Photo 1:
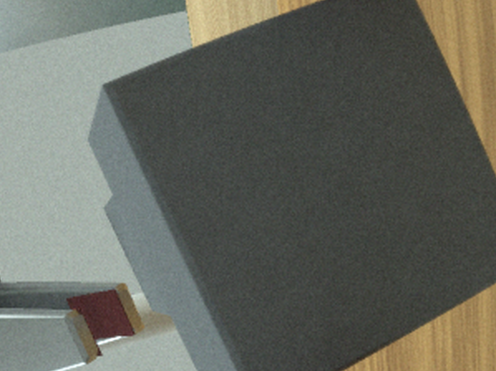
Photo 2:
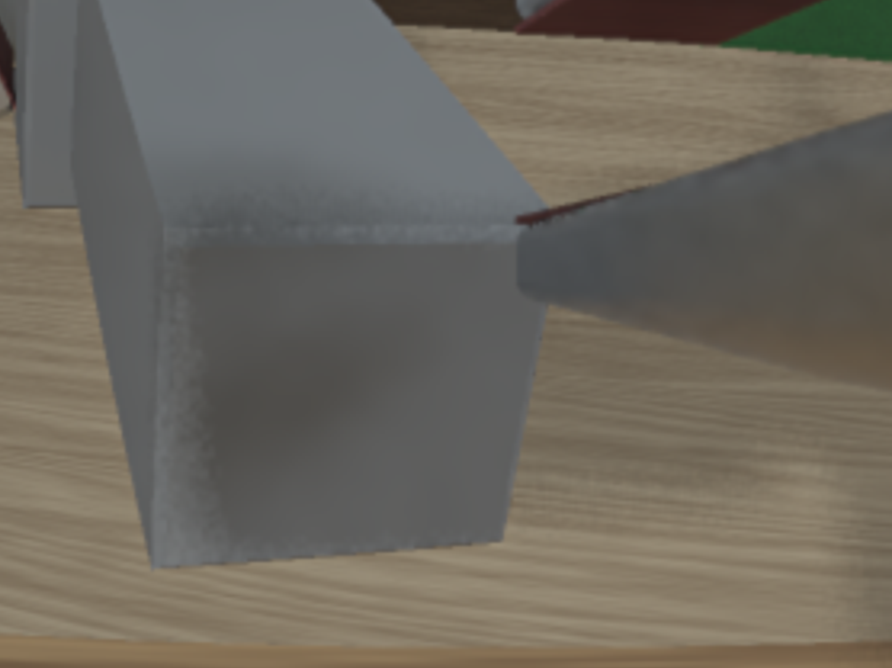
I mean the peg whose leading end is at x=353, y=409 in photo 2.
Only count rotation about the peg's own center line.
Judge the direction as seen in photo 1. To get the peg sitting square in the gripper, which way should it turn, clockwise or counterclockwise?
Clockwise

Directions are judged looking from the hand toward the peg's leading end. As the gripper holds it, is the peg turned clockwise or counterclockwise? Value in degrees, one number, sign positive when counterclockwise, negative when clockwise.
26

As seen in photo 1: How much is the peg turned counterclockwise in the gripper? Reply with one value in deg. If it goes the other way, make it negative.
26

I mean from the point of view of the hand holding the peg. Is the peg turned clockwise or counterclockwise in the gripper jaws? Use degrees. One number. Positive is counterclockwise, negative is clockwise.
26
